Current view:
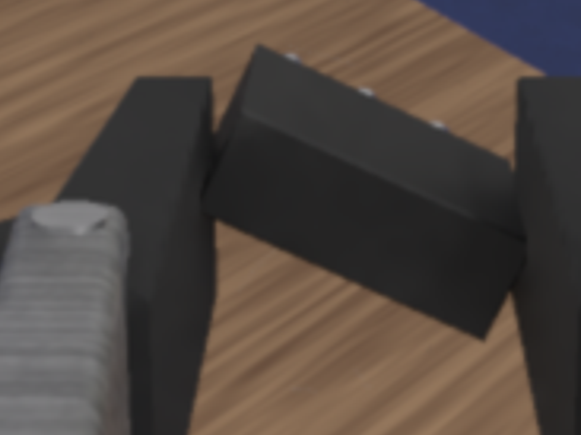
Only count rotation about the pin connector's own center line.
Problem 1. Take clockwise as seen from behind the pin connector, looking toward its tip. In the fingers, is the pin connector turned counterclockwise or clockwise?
clockwise

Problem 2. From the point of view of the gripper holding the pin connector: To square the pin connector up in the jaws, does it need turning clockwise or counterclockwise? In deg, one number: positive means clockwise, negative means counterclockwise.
-26

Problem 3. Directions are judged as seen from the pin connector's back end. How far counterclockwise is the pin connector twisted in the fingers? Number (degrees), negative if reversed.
-26
